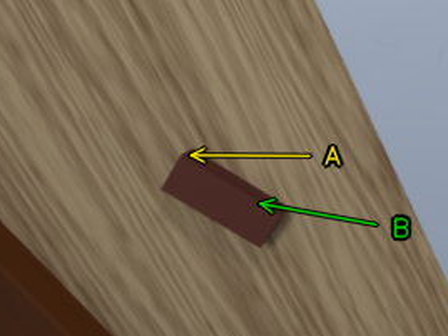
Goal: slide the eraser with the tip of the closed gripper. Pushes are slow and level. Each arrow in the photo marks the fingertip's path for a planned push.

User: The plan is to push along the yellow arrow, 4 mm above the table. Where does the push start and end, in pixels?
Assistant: From [309, 155] to [191, 155]

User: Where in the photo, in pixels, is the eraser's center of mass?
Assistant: [226, 198]

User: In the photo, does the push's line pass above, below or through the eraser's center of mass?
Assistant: Above it

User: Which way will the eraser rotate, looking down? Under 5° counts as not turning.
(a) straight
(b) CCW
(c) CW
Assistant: b
